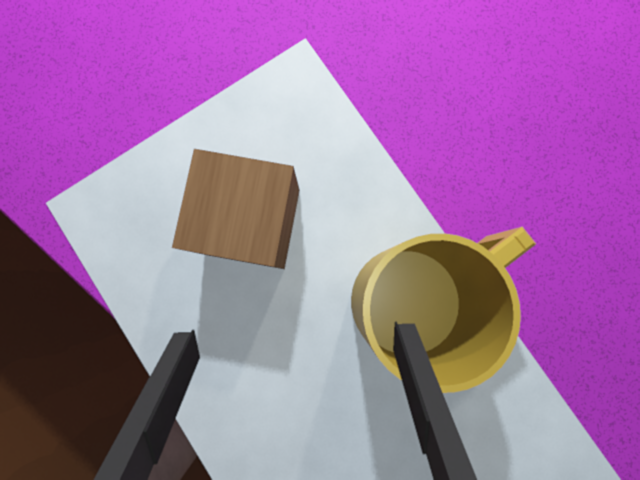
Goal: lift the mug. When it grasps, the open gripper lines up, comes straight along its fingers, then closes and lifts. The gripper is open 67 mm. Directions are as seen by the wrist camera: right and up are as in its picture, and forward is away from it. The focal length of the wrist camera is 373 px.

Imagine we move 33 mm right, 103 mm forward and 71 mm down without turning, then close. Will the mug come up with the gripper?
No

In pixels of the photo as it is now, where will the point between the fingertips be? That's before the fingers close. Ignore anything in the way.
(360, 410)

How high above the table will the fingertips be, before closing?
28 mm
